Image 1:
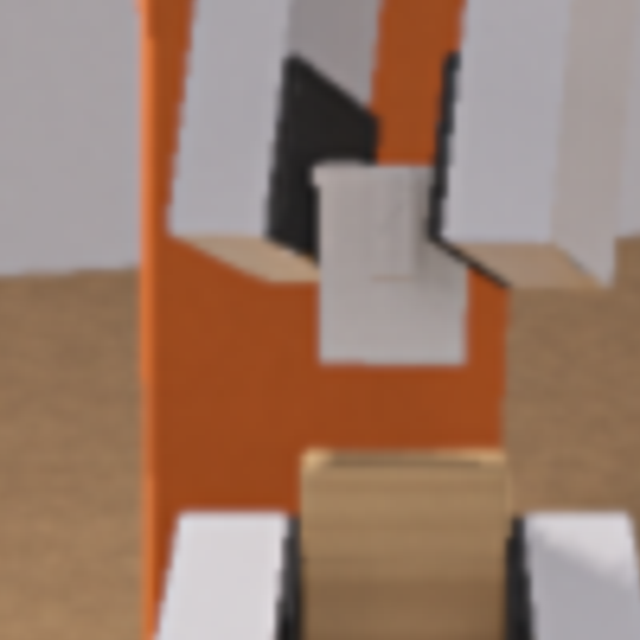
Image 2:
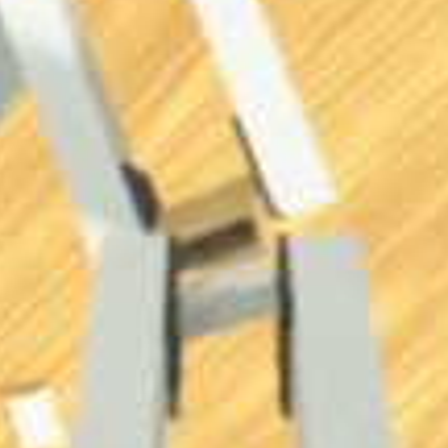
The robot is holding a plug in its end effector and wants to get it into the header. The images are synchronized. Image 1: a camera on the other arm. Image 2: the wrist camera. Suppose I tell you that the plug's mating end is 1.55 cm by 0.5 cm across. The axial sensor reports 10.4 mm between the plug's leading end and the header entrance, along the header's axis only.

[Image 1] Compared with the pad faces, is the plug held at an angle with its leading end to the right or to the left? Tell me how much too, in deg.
left, 2 degrees
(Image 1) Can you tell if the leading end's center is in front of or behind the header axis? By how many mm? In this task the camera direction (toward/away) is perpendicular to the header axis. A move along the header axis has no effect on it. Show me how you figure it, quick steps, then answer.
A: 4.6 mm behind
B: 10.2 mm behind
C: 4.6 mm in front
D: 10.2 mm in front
Image 1: leading end at (393, 360), header at (404, 461)
Image 2: leading end at (230, 280), header at (215, 245)
Let g be the gap along the axis, d the offset away from image 1's camera, and s the offset to the right in image 1
s ≈ -1.2 mm
In image 1 it looks 11.1 mm out along the axis: 0.98 g + 0.19 d = 11.1
In image 2 it looks 6.1 mm out along the axis: 0.25 g + 0.87 d + 0.42 s = 6.1
Solving: g = 10.4 mm, d = 4.6 mm
Answer: A
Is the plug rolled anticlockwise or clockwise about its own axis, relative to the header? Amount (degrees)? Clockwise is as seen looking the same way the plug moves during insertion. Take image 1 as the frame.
clockwise, 4 degrees
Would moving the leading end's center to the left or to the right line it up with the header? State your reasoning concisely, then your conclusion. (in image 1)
Leading end at (393, 360), header at (404, 461)
Gap along the axis ≈ 10.4 mm
Pushed straight in, it lands at (393, 453)
Its miss has a component of 11.3 px to the left
Scale that way ≈ 9.17 px/mm
Offset = 11.3 / 9.17 = 1.2 mm
Answer: right
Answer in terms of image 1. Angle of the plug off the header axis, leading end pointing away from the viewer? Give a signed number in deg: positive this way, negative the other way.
2
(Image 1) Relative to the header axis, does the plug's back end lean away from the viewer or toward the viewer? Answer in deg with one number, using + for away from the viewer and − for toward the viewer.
-2
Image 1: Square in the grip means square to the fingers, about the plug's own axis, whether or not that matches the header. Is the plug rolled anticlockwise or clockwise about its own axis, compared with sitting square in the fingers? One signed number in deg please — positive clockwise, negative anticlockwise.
-17
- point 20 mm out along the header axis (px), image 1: (404, 276)
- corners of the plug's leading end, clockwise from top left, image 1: (325, 354), (465, 357), (462, 365), (320, 362)
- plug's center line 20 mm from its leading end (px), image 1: (394, 177)
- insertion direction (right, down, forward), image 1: [0.00, 0.99, 0.13]
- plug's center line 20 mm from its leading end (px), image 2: (227, 310)
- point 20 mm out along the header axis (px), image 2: (213, 274)
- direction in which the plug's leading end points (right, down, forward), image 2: [0.06, -0.15, 0.99]
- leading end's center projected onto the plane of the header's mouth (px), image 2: (230, 264)
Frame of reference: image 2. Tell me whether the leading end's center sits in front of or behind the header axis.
behind
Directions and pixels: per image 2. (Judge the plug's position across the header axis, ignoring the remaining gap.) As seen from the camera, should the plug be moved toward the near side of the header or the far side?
near
